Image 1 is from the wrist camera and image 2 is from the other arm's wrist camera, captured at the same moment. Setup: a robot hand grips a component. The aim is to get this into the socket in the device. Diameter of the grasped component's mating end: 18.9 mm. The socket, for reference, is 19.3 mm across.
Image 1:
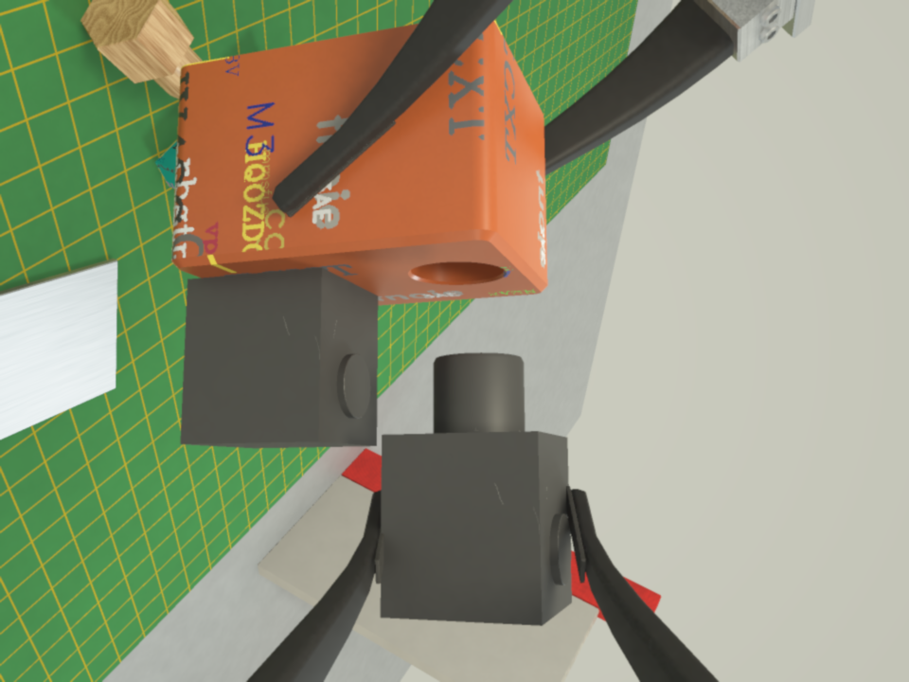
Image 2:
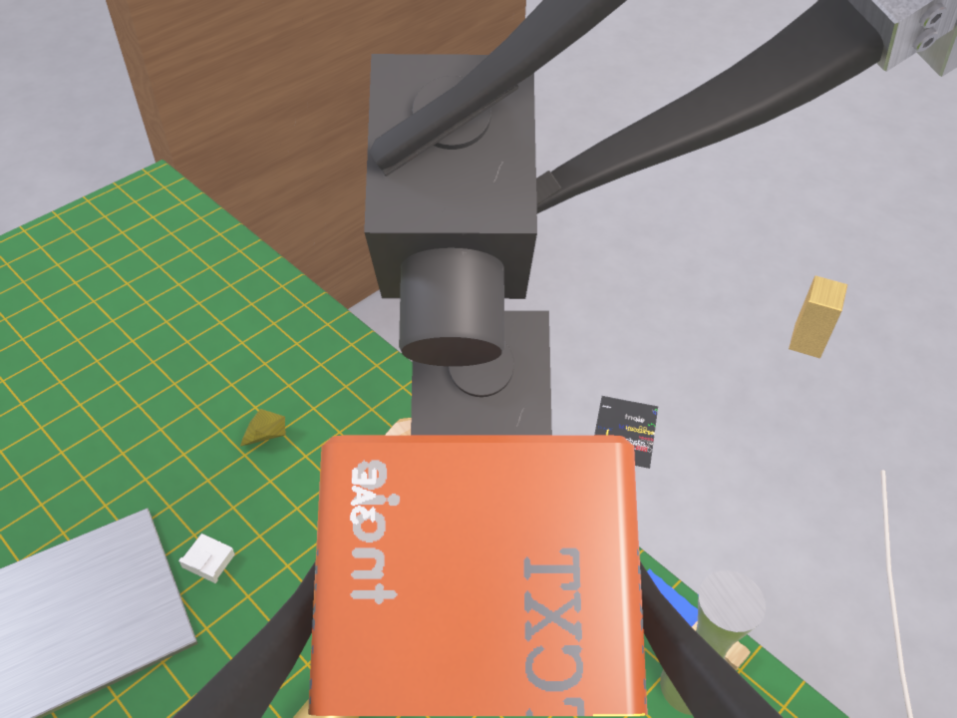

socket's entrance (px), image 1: (457,274)
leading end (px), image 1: (478,358)
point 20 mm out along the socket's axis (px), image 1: (458,370)
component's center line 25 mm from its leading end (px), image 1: (479,480)
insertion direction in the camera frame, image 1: [-0.01, -0.99, 0.15]
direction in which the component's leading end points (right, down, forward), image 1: [-0.01, -0.99, 0.15]
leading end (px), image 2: (451,352)
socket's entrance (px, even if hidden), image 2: (481,450)
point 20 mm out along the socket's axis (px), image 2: (481,341)
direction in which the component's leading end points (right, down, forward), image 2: [0.00, 0.96, -0.28]
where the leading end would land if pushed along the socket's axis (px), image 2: (450,447)
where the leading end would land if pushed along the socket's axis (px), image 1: (477,278)
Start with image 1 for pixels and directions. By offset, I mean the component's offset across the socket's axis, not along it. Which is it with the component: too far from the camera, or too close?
Too far from the camera, 4.4 mm.
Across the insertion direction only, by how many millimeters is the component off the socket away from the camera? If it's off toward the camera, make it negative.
+4.4 mm
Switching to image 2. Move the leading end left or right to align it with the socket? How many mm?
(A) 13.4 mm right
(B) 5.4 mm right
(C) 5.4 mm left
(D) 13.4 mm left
B
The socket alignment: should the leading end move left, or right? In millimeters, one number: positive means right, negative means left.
5.4
